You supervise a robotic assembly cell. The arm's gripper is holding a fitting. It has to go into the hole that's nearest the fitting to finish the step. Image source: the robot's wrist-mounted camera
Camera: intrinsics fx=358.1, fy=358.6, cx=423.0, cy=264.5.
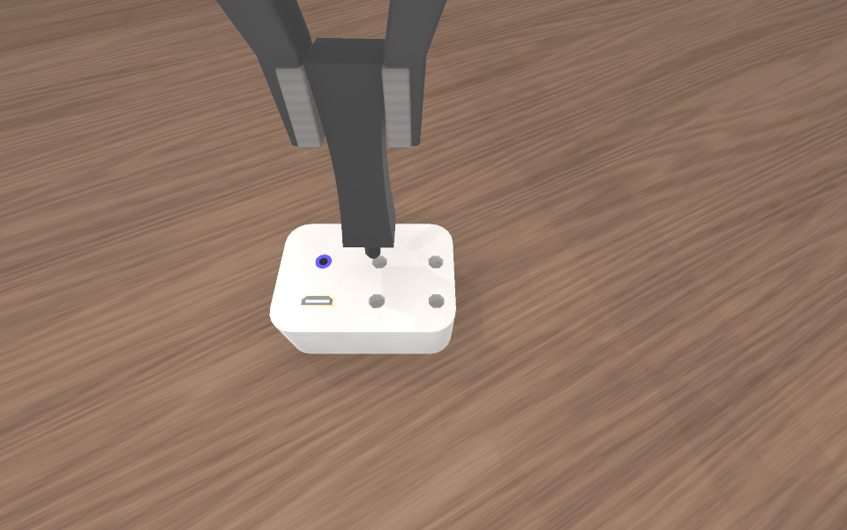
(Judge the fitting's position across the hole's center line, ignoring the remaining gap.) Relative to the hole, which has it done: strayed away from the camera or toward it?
toward
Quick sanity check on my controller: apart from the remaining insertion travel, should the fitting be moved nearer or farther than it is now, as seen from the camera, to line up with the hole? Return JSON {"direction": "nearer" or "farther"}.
{"direction": "farther"}
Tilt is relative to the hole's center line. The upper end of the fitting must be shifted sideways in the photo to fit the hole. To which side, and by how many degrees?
Left, 4°
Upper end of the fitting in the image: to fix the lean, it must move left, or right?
left
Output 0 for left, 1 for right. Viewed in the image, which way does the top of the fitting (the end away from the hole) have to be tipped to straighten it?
0
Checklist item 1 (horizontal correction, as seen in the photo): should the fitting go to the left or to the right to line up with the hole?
Right
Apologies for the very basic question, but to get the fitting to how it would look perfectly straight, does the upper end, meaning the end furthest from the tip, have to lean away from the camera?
No
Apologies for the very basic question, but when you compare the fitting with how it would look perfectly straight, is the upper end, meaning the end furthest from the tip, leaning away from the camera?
Yes
